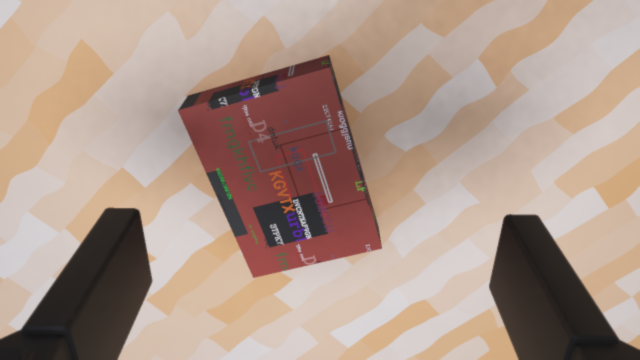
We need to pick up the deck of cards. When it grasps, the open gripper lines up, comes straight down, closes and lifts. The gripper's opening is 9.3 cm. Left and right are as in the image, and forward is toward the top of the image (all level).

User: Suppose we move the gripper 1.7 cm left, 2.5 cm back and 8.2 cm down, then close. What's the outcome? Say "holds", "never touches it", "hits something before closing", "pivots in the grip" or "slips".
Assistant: holds
